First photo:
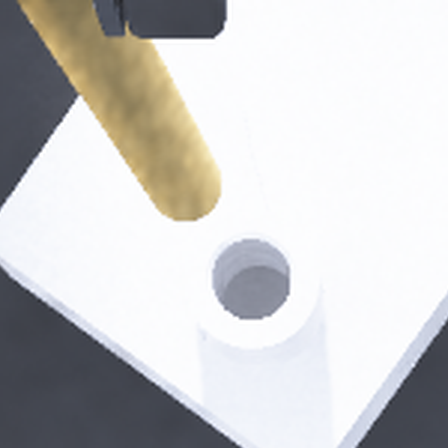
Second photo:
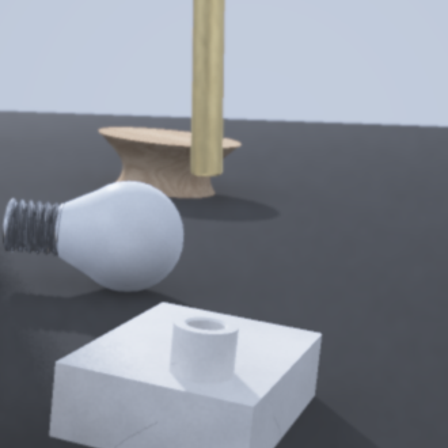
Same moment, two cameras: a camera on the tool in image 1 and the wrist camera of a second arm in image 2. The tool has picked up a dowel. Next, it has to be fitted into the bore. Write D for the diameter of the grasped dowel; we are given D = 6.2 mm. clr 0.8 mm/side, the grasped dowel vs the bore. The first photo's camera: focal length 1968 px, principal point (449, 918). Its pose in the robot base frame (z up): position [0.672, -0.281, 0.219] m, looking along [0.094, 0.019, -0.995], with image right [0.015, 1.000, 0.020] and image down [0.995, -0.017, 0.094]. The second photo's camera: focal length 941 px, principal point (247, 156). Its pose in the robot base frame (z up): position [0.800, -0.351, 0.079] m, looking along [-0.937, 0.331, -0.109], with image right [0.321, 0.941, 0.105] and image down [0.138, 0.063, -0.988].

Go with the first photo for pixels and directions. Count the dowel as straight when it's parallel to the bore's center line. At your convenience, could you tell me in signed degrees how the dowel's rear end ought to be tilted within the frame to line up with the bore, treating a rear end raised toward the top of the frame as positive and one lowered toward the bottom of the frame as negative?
-2°

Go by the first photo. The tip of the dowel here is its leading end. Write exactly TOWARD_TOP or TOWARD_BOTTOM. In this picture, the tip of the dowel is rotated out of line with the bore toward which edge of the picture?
TOWARD_BOTTOM

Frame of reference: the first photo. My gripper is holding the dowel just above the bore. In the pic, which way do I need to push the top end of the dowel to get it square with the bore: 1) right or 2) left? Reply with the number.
1

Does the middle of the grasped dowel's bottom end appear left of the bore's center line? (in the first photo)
Yes

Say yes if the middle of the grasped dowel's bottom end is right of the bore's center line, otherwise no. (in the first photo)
No

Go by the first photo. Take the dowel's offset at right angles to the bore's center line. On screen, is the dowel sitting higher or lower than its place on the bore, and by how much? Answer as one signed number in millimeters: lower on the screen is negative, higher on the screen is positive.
+0.7 mm
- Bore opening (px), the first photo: (251, 278)
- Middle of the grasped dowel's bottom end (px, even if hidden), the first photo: (186, 185)
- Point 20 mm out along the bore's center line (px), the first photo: (232, 225)
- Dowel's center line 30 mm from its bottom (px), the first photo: (99, 39)
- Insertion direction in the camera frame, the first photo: [-0.02, -0.09, 1.00]
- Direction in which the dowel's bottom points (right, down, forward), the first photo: [0.06, -0.05, 1.00]
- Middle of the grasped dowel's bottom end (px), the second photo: (206, 174)
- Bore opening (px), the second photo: (206, 323)
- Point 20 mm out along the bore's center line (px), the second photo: (216, 224)
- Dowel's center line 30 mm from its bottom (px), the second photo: (208, 18)
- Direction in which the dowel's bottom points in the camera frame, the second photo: [-0.02, 1.00, 0.09]
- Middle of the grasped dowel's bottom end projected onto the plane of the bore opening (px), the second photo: (191, 322)
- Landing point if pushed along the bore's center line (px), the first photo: (221, 271)
